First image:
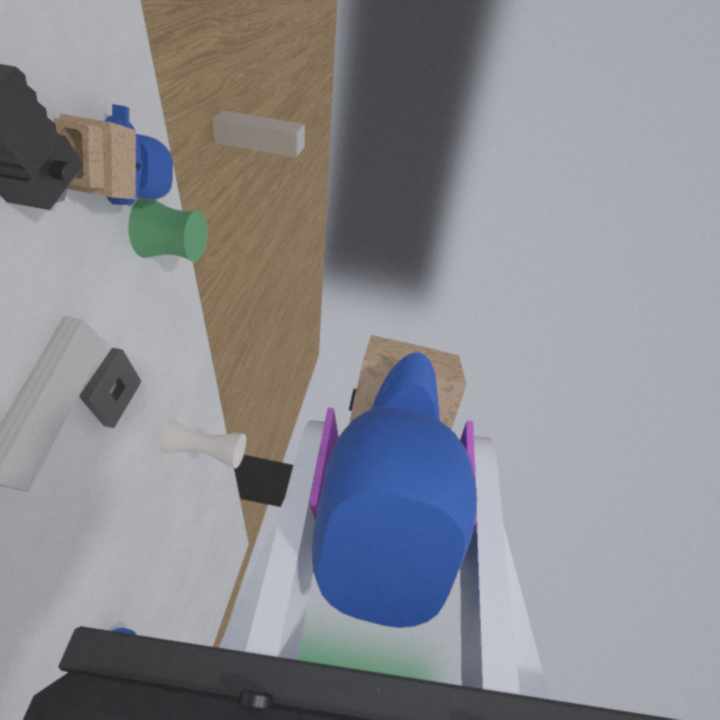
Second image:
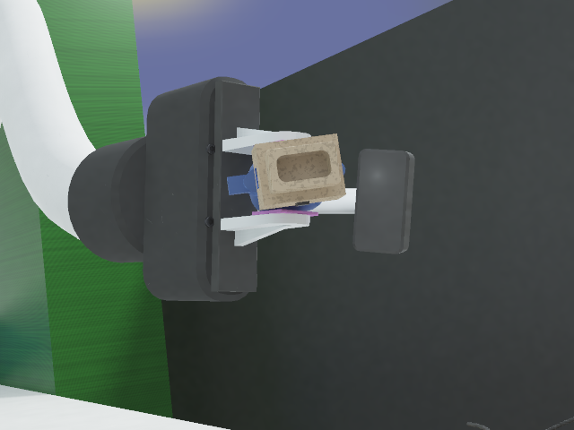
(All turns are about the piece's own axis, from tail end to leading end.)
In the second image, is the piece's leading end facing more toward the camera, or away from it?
Toward
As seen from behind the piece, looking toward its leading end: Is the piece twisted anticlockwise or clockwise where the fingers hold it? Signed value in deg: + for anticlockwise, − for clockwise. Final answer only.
-9
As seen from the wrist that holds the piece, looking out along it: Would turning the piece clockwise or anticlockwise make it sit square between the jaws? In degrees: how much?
Anticlockwise, 9°
